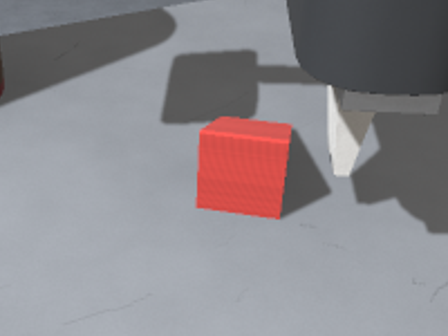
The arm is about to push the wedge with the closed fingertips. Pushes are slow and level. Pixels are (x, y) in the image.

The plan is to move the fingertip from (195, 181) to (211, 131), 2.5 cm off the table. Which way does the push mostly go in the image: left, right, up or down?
up

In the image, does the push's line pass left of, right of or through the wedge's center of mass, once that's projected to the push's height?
Left of it

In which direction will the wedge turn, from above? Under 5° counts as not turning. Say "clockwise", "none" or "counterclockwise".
clockwise
